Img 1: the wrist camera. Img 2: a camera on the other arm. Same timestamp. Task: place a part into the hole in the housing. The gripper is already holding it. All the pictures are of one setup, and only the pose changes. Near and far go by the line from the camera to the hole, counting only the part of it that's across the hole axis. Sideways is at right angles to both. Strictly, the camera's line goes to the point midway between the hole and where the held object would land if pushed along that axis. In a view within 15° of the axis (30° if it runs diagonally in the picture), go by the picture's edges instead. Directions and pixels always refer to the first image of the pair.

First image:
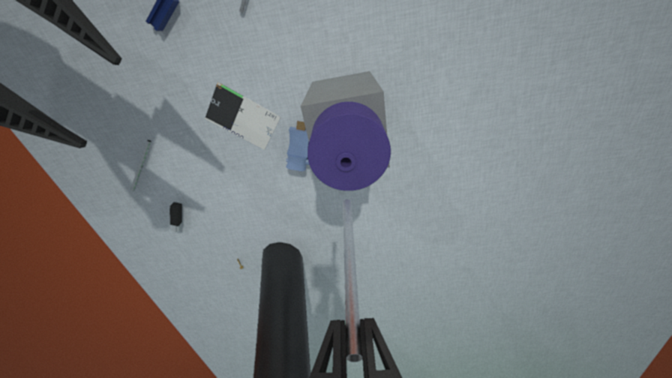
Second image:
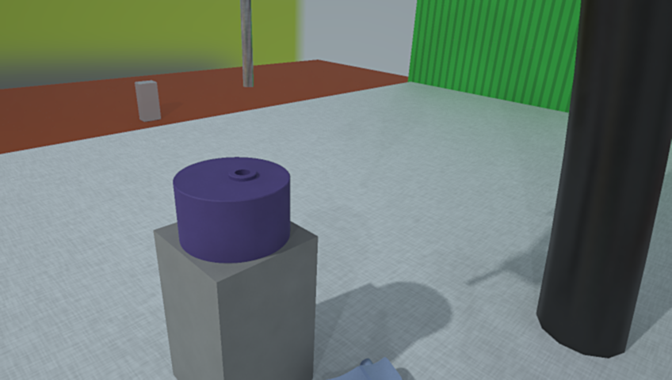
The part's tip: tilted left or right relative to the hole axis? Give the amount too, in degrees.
0°
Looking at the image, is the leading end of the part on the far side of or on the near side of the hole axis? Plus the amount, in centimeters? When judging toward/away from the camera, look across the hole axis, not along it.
Far side, 0.5 cm
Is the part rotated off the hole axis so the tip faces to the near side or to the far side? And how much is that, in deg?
0°
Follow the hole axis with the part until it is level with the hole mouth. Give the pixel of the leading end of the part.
(345, 168)

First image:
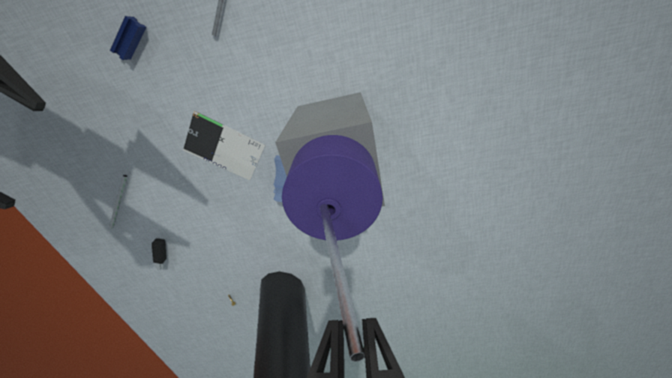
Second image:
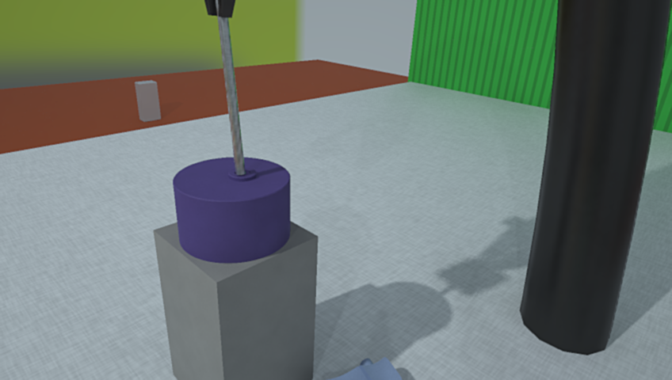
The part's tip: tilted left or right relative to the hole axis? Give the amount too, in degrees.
Left, 10°
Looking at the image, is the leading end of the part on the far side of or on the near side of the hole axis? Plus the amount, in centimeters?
Near side, 0.2 cm
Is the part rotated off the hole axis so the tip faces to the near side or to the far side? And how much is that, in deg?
Far side, 1°
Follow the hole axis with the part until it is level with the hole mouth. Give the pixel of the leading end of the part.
(324, 207)

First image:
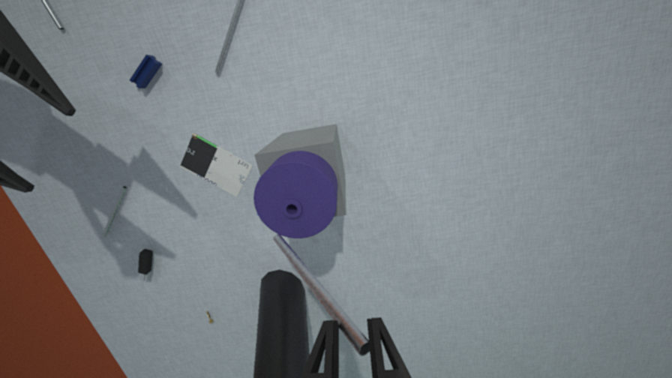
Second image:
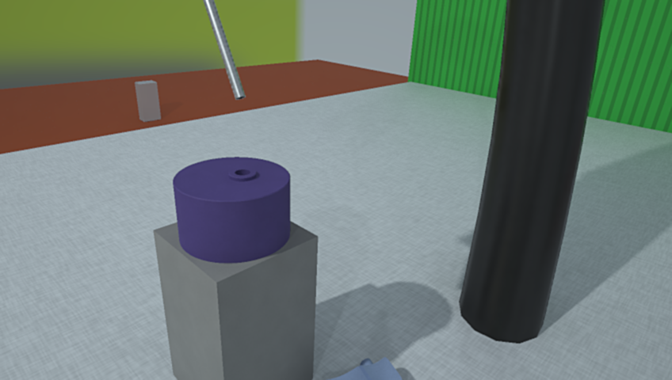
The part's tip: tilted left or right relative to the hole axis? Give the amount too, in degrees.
Left, 27°
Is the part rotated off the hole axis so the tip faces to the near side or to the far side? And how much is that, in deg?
Far side, 17°
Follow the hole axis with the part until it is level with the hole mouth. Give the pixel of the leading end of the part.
(290, 209)

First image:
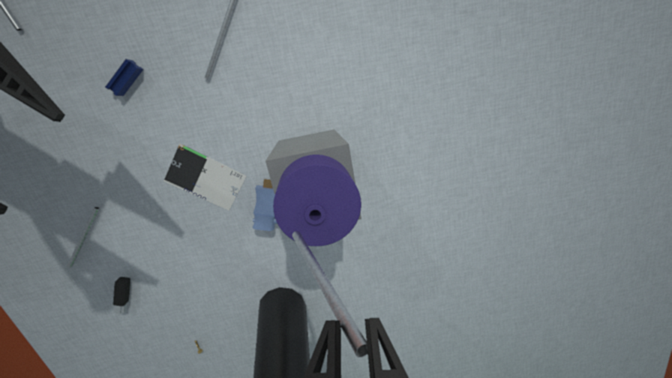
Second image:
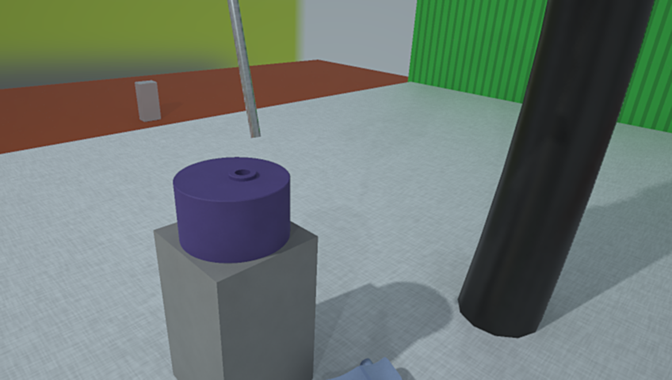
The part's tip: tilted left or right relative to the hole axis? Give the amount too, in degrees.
Left, 15°
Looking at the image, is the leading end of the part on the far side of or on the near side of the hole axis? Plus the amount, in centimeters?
Far side, 0.3 cm
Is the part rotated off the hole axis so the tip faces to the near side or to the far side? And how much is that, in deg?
Far side, 2°
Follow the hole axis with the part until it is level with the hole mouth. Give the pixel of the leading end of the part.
(297, 219)

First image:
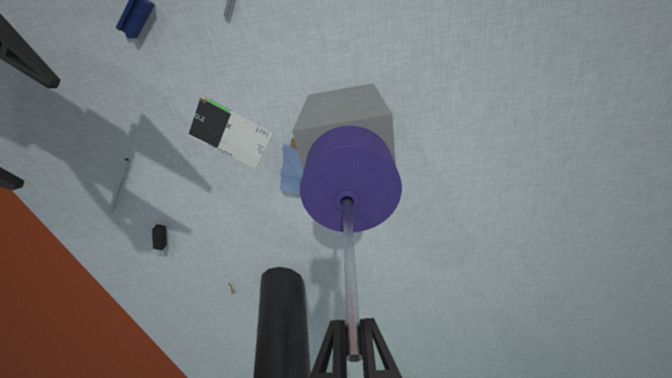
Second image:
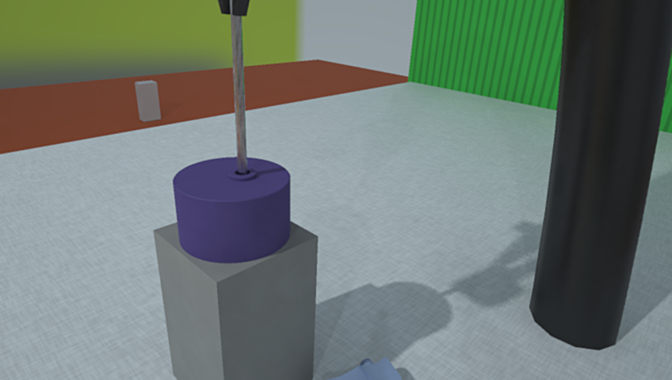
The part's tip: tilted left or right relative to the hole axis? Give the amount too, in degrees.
0°
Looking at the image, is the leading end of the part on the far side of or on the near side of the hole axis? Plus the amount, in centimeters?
0.0 cm
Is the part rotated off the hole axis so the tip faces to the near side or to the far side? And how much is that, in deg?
0°
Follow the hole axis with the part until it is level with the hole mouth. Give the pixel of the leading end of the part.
(346, 201)

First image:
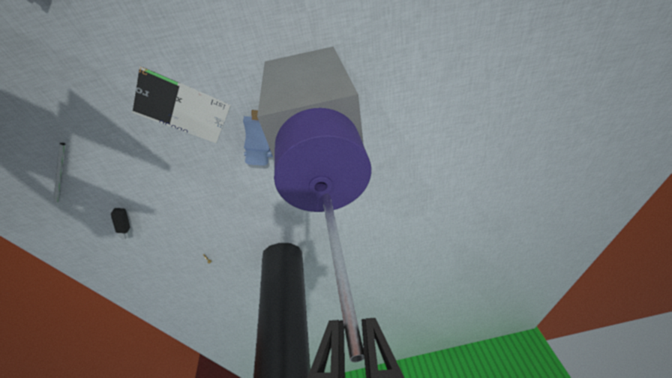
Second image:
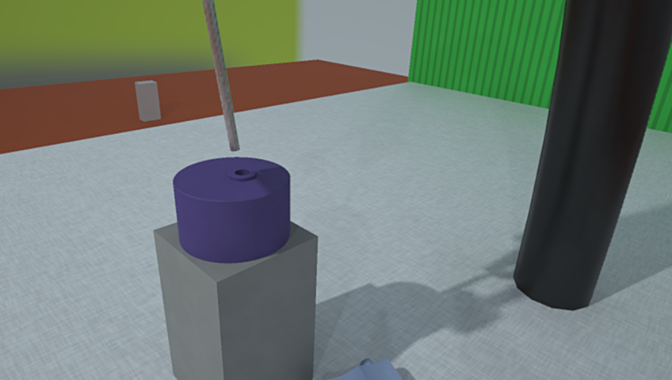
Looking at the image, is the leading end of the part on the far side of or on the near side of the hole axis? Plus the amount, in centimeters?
Near side, 0.3 cm
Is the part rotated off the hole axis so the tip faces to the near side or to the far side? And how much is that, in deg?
Far side, 8°
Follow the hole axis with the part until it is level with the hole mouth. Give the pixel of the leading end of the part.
(323, 183)
